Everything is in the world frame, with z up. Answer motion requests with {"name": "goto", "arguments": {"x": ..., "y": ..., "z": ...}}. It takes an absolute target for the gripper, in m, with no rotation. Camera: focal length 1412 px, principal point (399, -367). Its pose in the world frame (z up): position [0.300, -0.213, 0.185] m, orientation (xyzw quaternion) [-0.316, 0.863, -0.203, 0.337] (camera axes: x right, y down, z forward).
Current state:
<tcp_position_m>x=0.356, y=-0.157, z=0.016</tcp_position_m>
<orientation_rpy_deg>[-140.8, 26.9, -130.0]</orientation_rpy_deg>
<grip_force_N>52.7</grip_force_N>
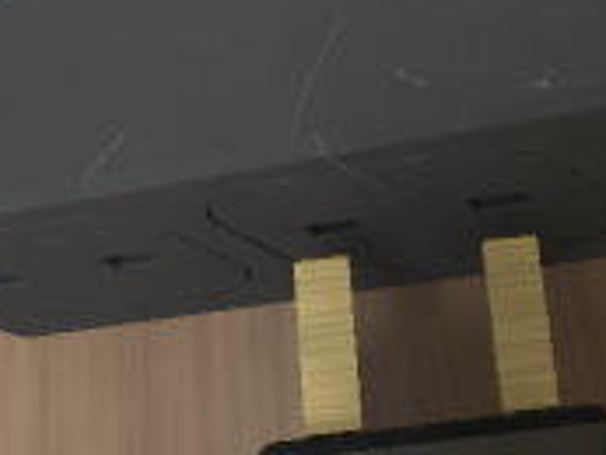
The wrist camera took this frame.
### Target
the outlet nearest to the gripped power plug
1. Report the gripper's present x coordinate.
0.356
